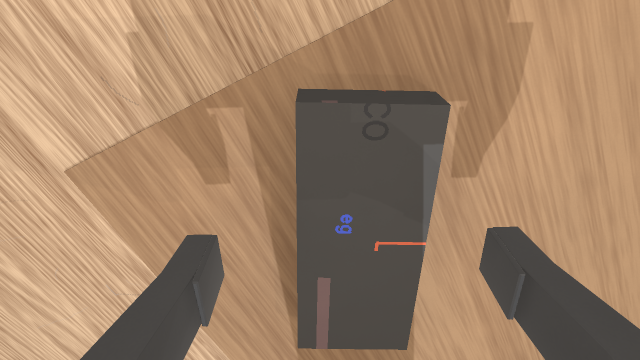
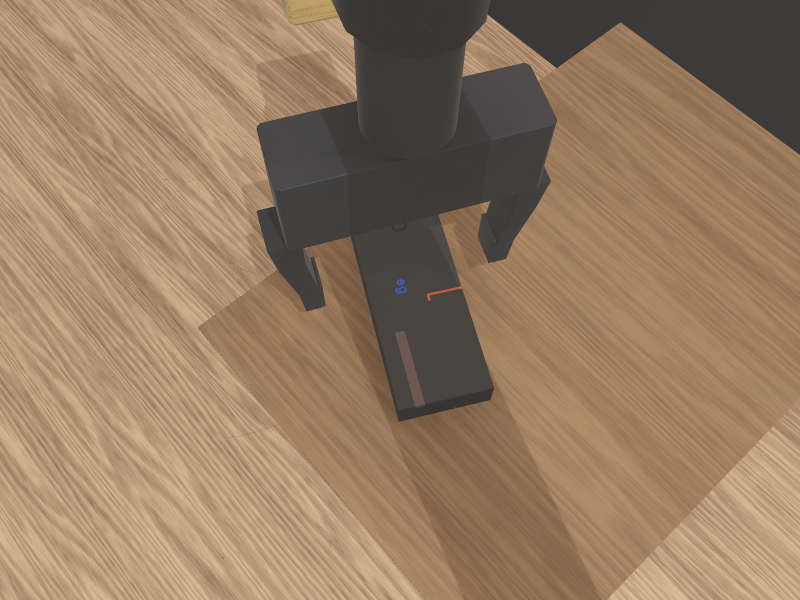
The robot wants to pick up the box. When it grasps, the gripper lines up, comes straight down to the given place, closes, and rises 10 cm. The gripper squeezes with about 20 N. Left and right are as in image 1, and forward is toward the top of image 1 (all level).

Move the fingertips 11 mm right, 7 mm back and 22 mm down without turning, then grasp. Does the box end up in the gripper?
Yes

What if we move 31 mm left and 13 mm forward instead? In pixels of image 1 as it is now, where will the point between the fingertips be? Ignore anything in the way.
(270, 224)

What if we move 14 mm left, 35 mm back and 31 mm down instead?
(315, 268)

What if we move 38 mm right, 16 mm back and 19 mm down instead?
(430, 253)

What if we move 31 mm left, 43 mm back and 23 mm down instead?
(281, 293)
